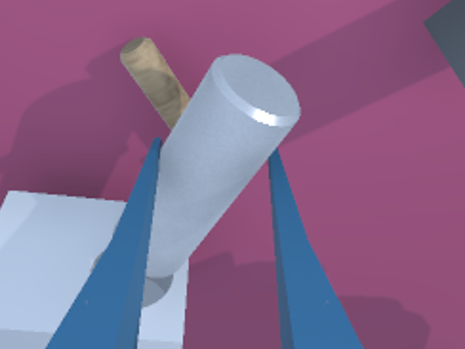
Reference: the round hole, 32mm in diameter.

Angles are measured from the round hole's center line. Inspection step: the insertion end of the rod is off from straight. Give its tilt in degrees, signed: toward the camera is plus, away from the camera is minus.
-3°

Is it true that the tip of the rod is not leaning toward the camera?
Yes

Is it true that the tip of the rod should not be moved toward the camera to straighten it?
No

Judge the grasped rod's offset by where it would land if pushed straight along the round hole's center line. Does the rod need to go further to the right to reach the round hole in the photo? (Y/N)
N

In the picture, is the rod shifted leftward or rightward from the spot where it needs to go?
It's shifted rightward.

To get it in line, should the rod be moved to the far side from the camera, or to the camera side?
To the camera side, 7 mm.

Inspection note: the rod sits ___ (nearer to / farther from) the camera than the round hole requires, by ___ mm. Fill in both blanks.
Farther from, 7 mm

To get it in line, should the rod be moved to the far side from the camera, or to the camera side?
To the camera side, 7 mm.

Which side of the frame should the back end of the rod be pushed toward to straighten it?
Left

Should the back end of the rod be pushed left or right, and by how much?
Left, 20°

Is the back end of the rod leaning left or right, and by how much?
Right, 20°
